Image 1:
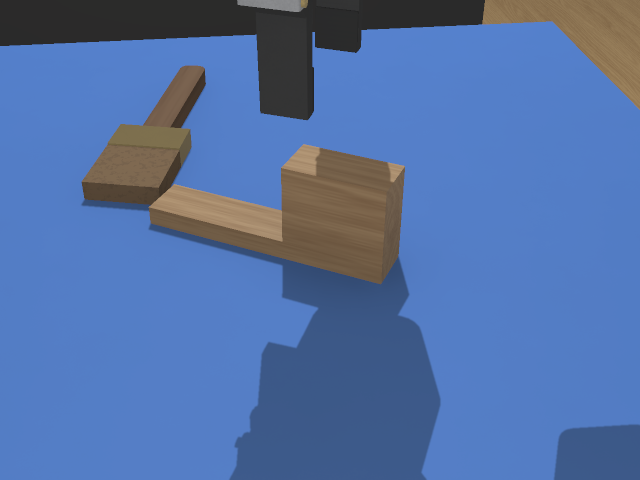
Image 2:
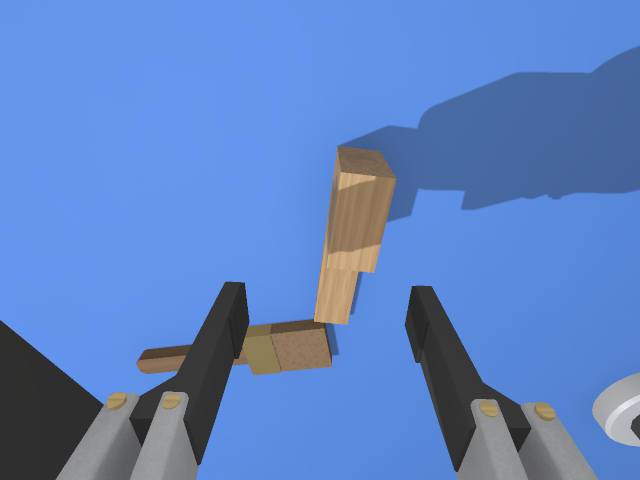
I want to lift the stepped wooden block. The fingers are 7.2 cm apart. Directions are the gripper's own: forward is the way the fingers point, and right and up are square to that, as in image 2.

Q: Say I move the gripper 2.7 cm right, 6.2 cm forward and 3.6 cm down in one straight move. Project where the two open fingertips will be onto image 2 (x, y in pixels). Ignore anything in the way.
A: [313, 284] and [420, 286]

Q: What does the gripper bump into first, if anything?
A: Nothing
